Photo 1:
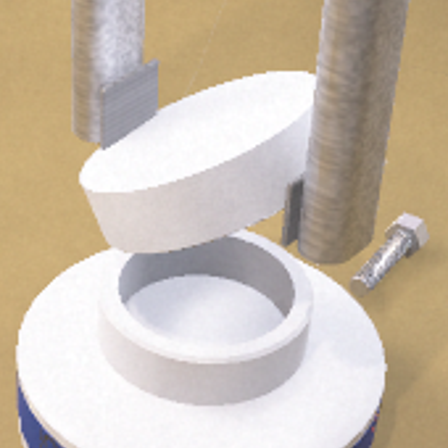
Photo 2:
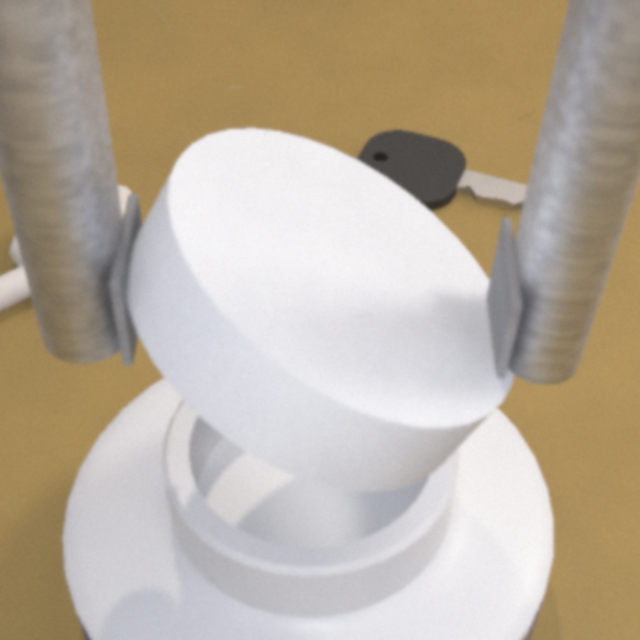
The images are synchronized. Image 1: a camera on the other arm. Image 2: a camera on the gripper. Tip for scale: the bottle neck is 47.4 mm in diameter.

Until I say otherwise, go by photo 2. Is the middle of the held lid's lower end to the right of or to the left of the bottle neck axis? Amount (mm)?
0.8 mm left
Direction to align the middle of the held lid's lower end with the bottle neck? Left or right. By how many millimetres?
0.8 mm right
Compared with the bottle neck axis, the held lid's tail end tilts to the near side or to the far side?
Far side
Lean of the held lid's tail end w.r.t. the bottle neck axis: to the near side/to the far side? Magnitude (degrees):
3° to the far side
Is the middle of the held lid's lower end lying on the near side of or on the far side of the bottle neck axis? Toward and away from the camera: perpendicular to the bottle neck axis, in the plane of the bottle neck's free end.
Near side
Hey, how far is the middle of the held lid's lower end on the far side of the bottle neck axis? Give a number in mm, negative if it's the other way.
-1.3
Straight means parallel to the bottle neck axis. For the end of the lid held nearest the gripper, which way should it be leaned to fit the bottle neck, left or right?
left
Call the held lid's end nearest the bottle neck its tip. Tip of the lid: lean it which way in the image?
Right
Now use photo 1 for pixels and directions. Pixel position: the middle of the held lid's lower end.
(221, 190)
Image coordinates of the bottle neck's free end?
(206, 287)
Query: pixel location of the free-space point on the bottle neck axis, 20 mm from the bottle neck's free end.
(213, 214)
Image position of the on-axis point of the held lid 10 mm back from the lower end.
(204, 147)
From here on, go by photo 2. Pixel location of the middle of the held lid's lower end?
(305, 338)
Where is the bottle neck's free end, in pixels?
(312, 444)
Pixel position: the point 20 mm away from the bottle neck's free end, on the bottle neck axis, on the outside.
(311, 359)
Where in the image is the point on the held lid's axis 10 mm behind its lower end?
(340, 290)
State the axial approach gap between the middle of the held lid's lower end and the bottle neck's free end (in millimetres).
25.7
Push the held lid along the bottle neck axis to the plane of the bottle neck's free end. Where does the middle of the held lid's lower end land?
(307, 451)
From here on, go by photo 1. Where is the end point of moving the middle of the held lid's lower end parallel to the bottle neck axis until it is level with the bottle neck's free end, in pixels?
(212, 286)
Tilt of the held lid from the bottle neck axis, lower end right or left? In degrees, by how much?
25° right
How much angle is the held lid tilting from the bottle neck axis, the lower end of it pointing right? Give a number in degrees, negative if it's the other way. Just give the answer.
+25
